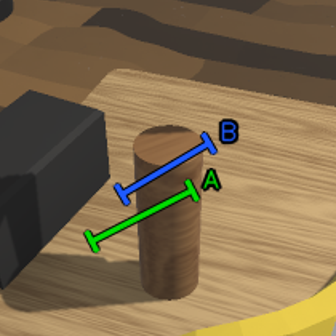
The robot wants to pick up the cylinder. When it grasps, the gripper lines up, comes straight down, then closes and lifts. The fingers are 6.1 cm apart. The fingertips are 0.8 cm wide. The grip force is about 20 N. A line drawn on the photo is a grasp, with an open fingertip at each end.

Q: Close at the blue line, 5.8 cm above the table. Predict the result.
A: A finger catches its edge, and pushes it aside.
